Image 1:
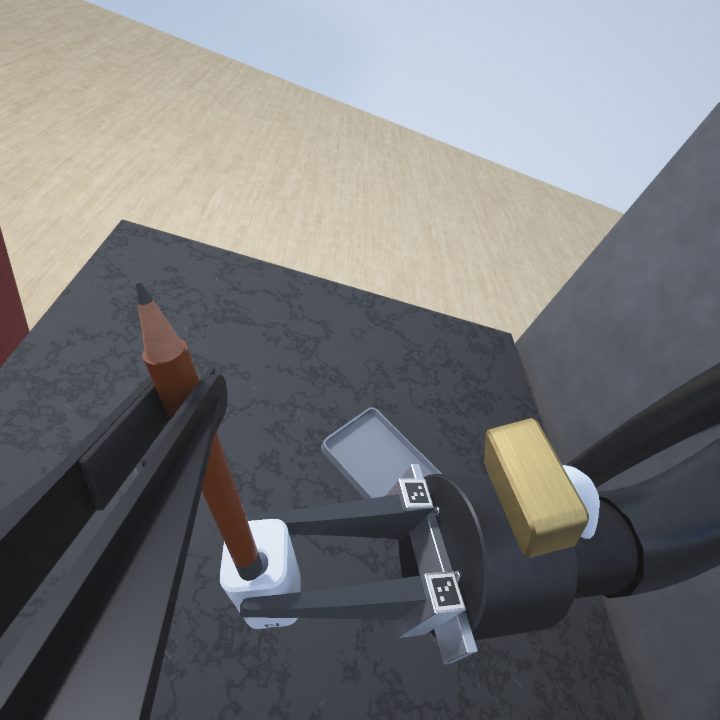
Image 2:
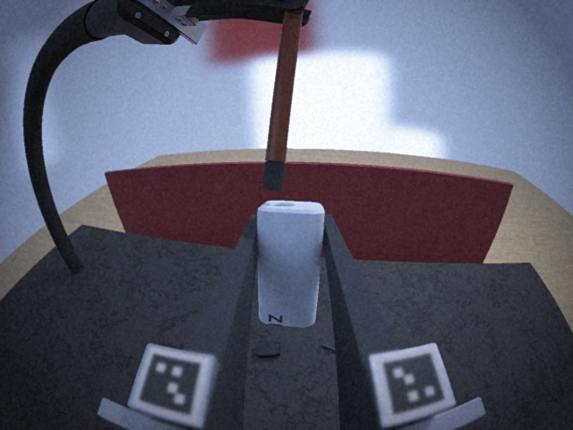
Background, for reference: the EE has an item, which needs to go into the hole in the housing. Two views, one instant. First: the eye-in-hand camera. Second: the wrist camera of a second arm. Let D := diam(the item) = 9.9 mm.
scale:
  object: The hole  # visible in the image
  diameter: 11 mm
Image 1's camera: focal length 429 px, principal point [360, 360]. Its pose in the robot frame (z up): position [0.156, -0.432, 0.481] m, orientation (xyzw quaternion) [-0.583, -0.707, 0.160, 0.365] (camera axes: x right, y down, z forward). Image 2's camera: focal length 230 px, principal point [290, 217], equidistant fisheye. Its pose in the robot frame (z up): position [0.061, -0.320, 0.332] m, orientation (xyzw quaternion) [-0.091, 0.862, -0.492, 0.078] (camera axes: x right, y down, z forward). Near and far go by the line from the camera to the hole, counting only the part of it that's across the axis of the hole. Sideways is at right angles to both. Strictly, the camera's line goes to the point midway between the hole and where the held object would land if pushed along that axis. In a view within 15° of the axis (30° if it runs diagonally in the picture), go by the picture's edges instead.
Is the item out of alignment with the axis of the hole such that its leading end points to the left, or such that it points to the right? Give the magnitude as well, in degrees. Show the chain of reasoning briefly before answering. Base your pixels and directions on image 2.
Leading end at [272, 189]
50 mm back along its center line: [283, 88]
If it were straight, that would be at [276, 88]
The difference has a component of 7.1 px to the right
At about 2.07 px/mm, that's 7.1 / 2.07 = 3.4 mm
Its rear end leans asin(3.4 / 50) = 4° that way, so its leading end points to the left
Answer: Left, 4 deg

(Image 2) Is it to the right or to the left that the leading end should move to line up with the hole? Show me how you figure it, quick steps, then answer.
Leading end at [272, 189], hole at [282, 204]
Gap along the axis ≈ 7.0 mm
Pushed straight in, it lands at [272, 203]
Its miss has a component of 9.8 px to the left
Scale that way ≈ 2.08 px/mm
Offset = 9.8 / 2.08 = 4.7 mm
Answer: Right

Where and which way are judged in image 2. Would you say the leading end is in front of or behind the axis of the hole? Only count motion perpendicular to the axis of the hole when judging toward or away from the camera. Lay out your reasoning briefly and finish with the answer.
Image 2: leading end at [272, 189], hole at [282, 204]
Image 1: leading end at [250, 569], hole at [255, 563]
Let g be the gap along the axis, d the offset away from image 2's camera, and s the offset to the right in image 2
s ≈ -4.7 mm
In image 2 it looks 7.1 mm out along the axis: 0.99 g + 0.14 d = 7.1
In image 1 it looks -2.5 mm across the axis (right is positive): -0.94 d + 0.34 s = -2.5
Solving: g = 7.0 mm, d = 1.0 mm
Answer: Behind

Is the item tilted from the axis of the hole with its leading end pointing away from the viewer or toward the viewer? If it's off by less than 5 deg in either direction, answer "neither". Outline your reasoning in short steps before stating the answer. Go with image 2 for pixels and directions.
If it were straight, the item would be seen about 85° from end-on
It's seen about 84° from end-on
Its rear end leans 85 - 84 = 1° toward the viewer, so its leading end points away from the viewer
Answer: neither
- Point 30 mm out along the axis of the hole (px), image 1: [241, 534]
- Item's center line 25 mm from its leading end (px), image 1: [239, 540]
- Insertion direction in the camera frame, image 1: [0.00, 0.71, 0.71]
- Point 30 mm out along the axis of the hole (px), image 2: [284, 141]
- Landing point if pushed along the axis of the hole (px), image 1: [253, 575]
